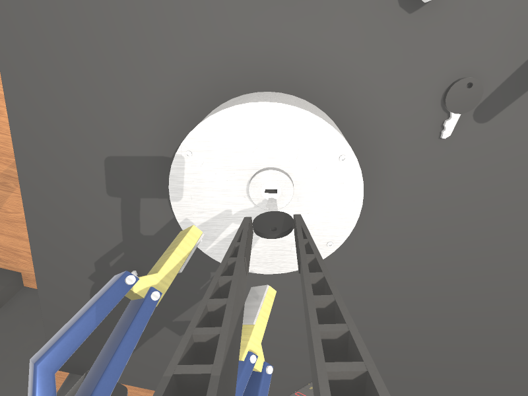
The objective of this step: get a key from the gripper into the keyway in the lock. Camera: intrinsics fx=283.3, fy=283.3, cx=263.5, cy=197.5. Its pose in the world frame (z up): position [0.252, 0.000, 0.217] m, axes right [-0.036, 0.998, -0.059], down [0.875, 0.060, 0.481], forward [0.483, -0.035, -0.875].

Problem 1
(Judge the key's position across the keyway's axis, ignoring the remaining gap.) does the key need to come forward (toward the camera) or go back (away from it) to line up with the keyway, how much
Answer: forward, 4 mm
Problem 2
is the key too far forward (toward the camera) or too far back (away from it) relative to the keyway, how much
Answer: too far back, 4 mm
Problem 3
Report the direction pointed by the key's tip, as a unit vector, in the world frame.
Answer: [0.00, -0.09, -1.00]
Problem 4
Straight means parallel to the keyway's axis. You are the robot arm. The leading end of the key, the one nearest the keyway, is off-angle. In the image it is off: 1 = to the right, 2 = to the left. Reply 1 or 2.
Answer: 2
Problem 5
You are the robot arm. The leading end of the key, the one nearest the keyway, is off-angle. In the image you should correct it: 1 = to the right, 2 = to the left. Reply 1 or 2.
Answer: 1
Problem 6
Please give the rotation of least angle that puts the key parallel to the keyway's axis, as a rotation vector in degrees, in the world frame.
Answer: [5, 0, 0]
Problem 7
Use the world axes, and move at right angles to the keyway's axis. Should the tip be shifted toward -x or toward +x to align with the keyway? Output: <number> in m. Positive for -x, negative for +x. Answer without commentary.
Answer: 0.004
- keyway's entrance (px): (271, 191)
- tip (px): (270, 199)
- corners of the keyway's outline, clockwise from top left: (264, 189), (277, 189), (277, 193), (264, 193)
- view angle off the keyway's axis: 27°
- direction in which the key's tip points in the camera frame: [-0.03, -0.48, 0.88]
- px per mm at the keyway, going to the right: 1.5
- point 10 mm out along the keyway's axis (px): (270, 198)
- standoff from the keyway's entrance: 0.003 m
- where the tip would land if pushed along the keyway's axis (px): (270, 196)
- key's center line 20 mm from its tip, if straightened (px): (269, 214)
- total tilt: 5°
